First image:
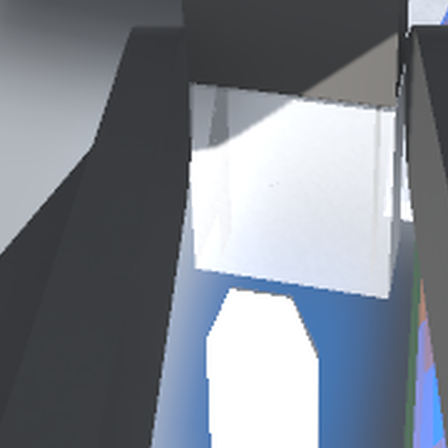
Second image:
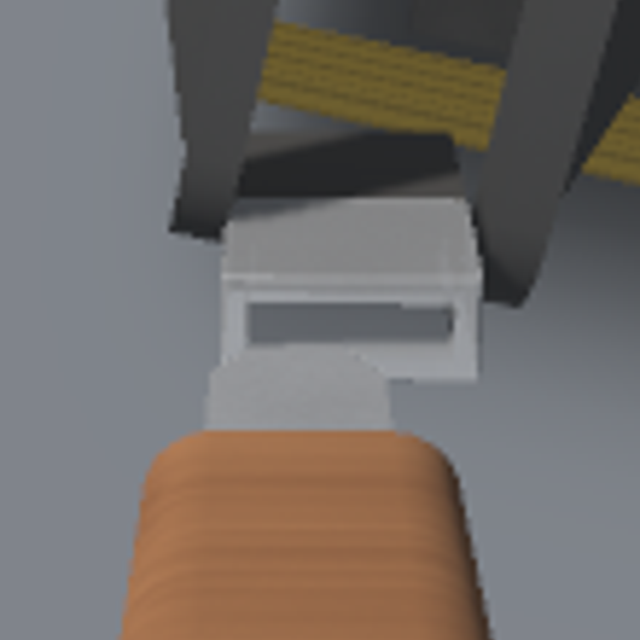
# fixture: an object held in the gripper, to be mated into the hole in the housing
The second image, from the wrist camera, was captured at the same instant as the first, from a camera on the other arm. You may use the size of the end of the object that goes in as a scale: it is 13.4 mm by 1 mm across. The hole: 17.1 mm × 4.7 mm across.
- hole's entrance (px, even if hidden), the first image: (299, 256)
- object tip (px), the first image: (261, 292)
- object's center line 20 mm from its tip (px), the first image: (264, 424)
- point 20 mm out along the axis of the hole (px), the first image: (299, 386)
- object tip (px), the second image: (296, 349)
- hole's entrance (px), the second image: (350, 330)
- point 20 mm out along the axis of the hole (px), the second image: (355, 415)
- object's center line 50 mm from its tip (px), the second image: (302, 581)
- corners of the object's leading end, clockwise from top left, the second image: (251, 345), (341, 346), (341, 352), (251, 352)
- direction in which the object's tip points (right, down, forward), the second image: [-0.01, -0.30, 0.95]
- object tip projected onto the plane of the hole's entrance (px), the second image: (296, 326)
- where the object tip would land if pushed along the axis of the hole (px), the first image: (260, 252)
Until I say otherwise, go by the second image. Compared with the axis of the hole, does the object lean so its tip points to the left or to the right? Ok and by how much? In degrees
left, 1°
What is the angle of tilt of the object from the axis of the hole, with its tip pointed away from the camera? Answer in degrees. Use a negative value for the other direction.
+2
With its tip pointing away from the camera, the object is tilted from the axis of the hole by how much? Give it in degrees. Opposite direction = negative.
+2
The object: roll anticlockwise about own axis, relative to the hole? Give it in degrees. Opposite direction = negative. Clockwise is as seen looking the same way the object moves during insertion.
0
